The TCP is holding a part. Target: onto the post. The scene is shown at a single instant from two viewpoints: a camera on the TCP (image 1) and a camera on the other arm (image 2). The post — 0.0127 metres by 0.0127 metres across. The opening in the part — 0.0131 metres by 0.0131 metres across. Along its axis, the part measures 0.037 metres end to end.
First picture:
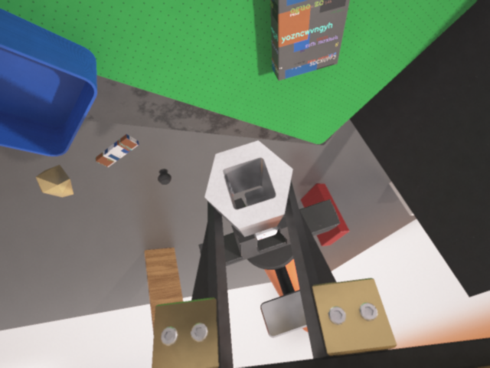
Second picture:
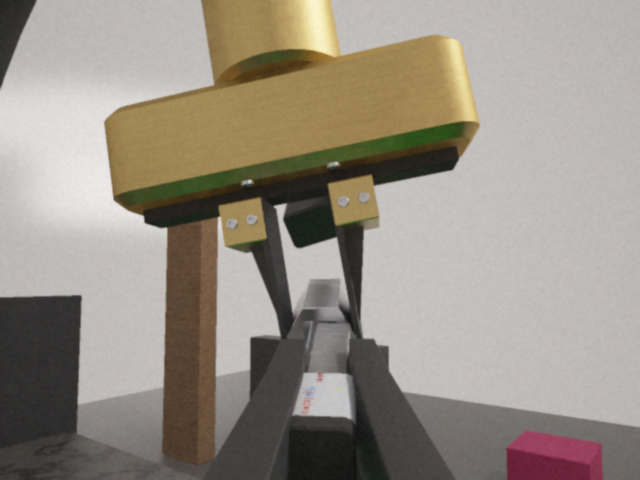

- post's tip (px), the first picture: [262, 202]
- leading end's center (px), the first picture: [251, 204]
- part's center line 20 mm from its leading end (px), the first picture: [250, 194]
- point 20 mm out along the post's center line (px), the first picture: [263, 190]
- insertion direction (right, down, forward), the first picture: [0.06, 0.28, 0.96]
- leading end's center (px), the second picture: [321, 337]
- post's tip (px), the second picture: [333, 339]
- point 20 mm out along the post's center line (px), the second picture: [335, 320]
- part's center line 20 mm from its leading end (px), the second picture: [324, 317]
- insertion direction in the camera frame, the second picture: [-0.08, 0.19, -0.98]
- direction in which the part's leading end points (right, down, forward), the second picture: [-0.06, 0.22, -0.97]
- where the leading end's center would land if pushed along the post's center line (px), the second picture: [320, 339]
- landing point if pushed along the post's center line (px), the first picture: [251, 205]
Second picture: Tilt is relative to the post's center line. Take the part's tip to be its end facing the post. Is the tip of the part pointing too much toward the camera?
No
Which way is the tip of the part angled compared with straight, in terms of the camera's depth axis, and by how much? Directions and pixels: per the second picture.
Away from the camera, 2°
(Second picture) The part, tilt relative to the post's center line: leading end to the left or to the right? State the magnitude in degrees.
right, 1°
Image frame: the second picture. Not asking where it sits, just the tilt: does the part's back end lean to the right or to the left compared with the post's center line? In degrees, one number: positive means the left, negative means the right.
1
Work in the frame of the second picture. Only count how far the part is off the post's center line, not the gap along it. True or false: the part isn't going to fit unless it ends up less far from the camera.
True
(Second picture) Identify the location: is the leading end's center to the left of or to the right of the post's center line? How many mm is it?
left, 4.8 mm
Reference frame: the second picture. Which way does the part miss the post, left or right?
left
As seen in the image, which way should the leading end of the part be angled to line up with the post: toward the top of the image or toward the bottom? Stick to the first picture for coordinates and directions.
bottom
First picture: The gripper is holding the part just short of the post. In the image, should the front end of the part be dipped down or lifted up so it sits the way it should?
down
